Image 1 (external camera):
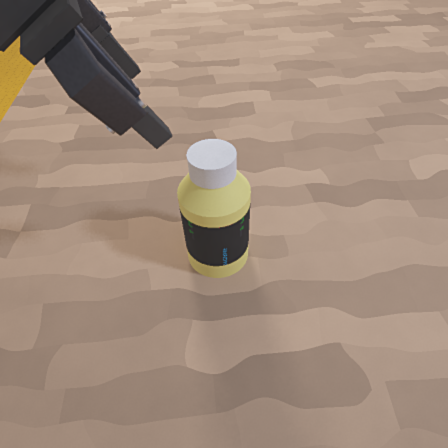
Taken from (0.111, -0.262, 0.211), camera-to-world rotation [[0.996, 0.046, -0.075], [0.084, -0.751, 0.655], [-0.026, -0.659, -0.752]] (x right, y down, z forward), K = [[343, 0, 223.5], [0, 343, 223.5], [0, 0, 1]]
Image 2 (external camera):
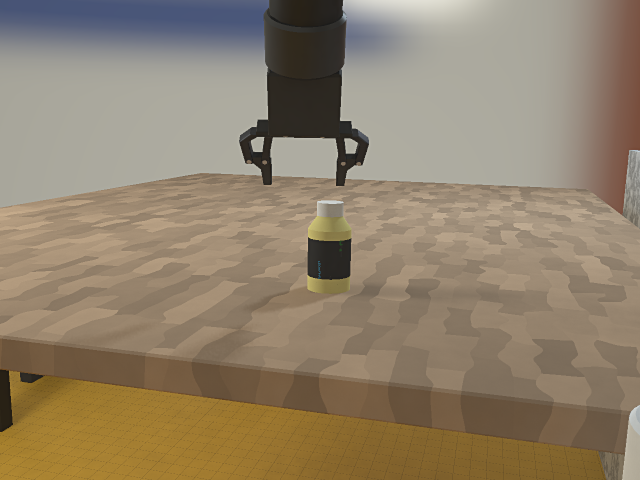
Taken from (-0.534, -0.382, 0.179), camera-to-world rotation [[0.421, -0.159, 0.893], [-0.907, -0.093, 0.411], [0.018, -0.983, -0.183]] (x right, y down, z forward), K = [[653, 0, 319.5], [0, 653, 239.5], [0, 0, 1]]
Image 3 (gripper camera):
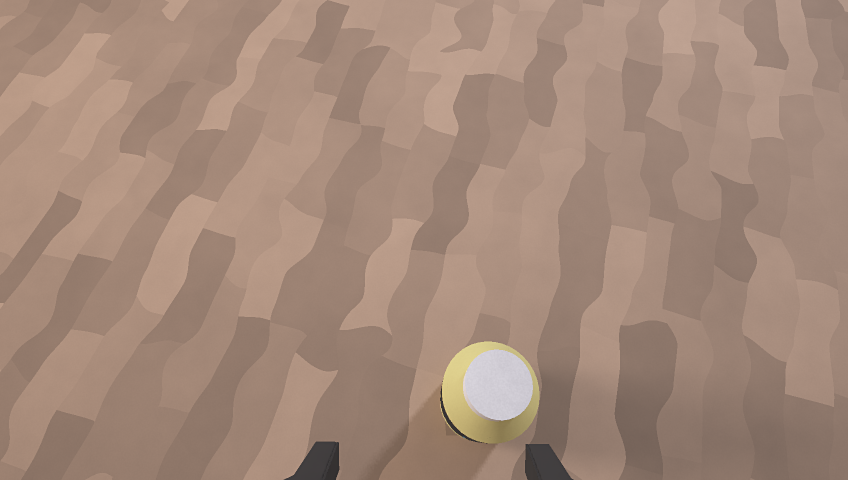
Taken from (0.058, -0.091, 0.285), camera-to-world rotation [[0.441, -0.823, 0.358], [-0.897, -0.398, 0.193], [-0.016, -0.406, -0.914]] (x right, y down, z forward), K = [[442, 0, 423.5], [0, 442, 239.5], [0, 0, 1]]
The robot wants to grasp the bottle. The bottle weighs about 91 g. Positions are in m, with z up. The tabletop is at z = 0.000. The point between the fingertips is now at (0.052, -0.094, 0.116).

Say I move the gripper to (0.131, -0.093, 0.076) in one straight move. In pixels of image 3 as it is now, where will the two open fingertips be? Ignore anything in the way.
(435, 292) and (566, 292)

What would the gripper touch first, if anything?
Nothing

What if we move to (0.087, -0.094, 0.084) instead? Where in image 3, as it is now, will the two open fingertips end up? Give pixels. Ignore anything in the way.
(393, 373) and (540, 374)

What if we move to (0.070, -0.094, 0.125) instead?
(360, 403) and (549, 405)
